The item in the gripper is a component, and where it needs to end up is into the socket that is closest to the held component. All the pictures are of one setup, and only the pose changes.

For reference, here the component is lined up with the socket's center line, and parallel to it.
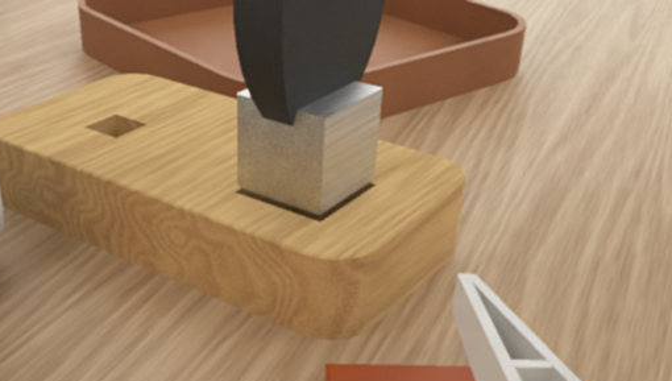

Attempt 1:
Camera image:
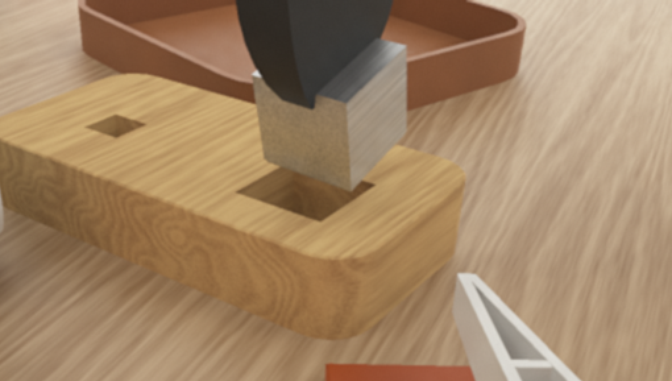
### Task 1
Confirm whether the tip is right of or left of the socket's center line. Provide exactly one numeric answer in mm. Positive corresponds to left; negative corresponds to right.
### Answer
-5.6
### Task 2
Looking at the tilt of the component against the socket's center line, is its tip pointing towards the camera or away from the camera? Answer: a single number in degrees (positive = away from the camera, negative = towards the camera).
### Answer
14
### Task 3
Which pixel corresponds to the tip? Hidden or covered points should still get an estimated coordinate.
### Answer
[335, 149]
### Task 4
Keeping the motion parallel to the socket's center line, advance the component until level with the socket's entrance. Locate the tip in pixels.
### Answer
[332, 194]

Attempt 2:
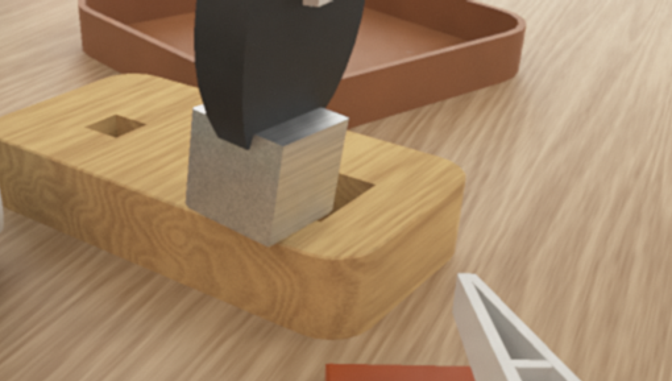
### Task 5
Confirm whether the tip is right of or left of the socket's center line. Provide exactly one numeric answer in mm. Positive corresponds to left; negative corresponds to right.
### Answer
9.5
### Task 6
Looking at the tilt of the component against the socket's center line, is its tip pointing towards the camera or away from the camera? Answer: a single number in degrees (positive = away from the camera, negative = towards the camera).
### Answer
0
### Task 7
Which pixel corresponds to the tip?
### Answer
[259, 211]
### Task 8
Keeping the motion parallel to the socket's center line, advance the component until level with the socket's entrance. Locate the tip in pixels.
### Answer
[259, 218]

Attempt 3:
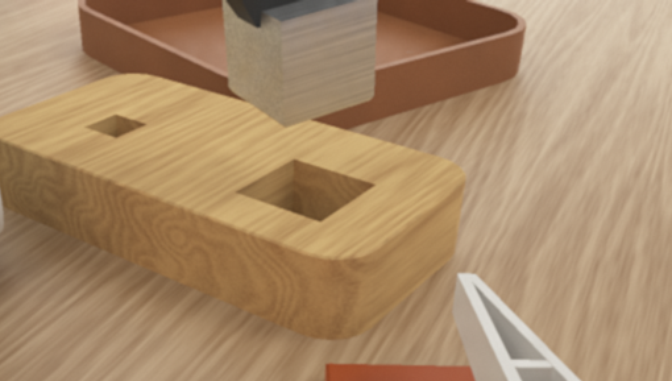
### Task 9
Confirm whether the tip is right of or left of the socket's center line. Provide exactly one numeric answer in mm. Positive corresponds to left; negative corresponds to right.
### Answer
1.9
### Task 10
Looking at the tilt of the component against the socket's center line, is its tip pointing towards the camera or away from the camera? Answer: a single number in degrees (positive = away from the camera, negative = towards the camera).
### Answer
5
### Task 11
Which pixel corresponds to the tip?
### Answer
[300, 95]
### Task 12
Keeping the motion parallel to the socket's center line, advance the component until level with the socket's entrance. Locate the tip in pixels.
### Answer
[297, 188]

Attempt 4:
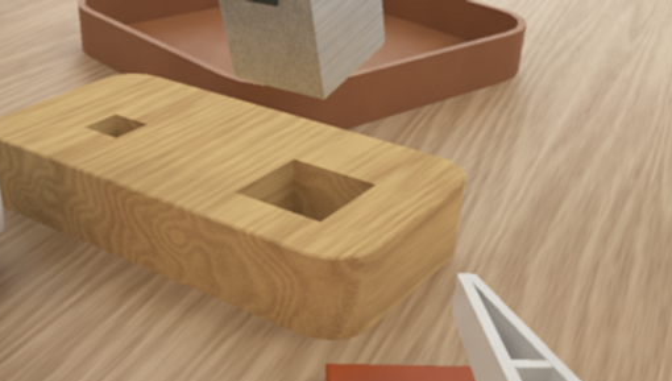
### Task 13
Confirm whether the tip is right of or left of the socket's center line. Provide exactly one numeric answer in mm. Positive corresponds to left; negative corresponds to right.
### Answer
0.2
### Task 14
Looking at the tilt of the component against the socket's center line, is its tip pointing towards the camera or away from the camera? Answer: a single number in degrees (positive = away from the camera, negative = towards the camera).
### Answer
12
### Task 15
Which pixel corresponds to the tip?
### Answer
[310, 62]
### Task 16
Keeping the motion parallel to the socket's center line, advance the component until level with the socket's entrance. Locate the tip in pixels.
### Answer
[305, 194]

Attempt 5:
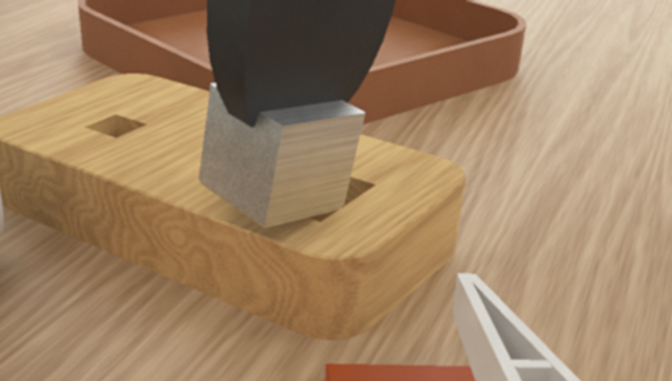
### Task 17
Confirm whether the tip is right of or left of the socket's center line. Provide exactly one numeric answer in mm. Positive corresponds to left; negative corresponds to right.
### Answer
7.3
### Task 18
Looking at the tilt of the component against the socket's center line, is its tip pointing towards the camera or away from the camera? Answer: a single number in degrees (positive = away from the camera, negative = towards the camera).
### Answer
-1
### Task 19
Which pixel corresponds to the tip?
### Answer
[270, 196]
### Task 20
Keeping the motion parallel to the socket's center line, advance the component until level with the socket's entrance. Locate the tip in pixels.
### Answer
[270, 212]

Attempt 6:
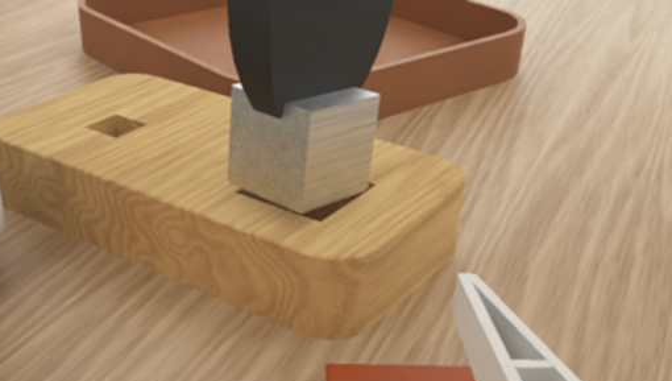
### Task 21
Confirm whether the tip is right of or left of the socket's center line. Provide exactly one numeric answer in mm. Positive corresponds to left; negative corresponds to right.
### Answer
1.9
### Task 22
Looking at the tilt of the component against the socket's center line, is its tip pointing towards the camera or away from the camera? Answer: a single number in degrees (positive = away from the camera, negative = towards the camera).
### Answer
-5
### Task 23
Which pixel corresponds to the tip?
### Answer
[297, 187]
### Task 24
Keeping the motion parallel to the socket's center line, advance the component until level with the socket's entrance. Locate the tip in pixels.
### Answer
[297, 193]

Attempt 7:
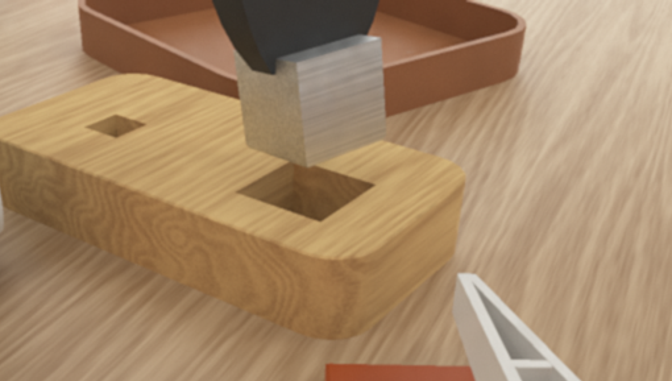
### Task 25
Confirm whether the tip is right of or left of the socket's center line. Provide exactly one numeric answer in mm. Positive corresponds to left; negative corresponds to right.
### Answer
-1.5
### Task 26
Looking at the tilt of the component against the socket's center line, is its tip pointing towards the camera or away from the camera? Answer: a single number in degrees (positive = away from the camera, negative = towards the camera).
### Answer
-5
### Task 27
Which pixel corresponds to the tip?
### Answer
[315, 144]
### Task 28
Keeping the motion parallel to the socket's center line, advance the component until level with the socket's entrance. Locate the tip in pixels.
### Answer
[313, 184]
